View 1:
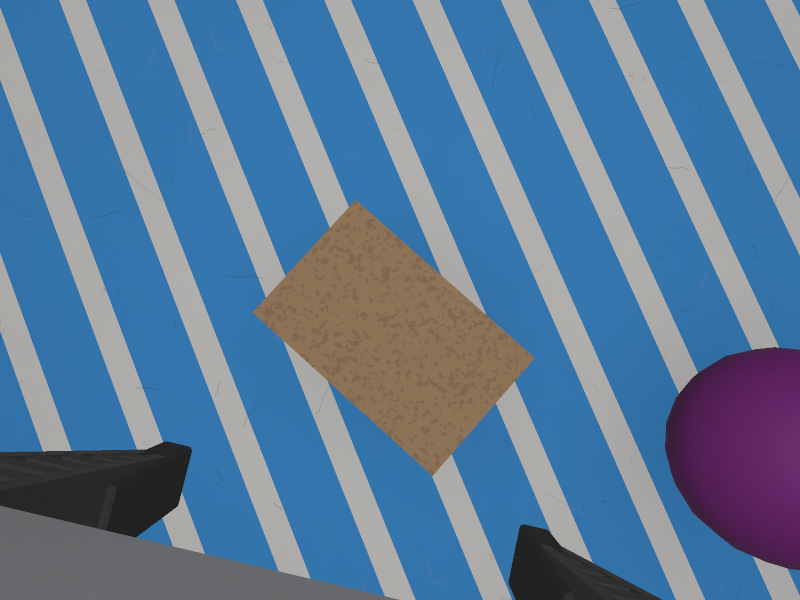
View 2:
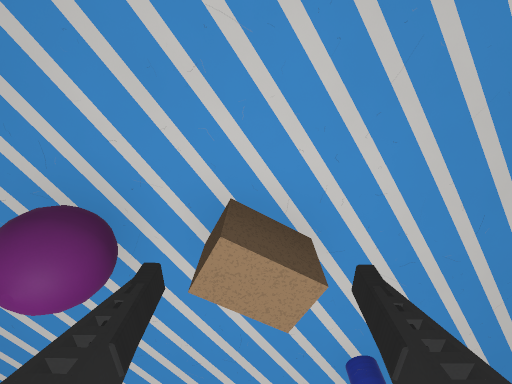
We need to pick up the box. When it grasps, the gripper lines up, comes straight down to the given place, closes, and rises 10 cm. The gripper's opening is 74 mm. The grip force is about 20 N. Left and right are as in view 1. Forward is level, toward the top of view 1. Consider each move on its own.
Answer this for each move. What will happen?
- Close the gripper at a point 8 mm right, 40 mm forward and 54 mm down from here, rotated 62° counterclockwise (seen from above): It's held firmly, and lifts cleanly.
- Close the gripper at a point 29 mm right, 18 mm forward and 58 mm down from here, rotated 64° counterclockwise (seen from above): It's held firmly, and lifts cleanly.
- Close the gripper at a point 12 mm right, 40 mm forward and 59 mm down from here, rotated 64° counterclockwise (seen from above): It's held firmly, and lifts cleanly.
